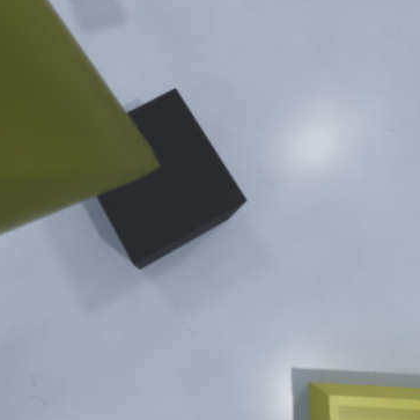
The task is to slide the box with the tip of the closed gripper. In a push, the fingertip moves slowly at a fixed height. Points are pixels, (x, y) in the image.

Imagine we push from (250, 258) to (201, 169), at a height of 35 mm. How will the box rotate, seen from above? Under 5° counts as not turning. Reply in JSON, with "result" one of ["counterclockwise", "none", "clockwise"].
{"result": "counterclockwise"}
